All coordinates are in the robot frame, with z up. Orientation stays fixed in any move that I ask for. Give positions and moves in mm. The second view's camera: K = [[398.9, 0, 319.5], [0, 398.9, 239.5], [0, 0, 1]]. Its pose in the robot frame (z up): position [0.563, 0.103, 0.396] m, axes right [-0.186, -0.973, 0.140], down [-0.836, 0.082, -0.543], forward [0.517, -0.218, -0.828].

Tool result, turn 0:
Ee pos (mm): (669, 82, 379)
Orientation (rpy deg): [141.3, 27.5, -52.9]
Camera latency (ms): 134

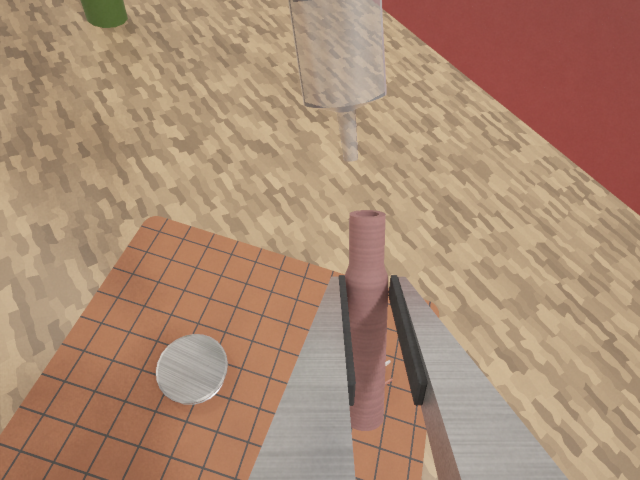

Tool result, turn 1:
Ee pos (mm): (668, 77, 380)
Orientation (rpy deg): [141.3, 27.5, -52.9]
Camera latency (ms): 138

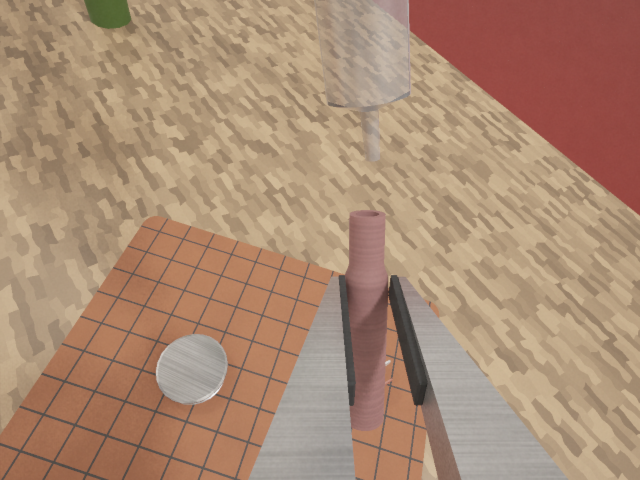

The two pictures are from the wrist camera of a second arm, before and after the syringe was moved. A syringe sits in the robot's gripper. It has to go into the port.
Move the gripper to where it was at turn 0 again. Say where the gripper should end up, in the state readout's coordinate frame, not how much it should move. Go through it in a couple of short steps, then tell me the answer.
Now at (668, 77, 380)
Move by (1, 5, -1)
x: 668 + 1 = 669
y: 77 + 5 = 82
z: 380 - 1 = 379
Final answer: (669, 82, 379)
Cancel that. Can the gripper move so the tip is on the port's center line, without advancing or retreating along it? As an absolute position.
(667, 79, 381)
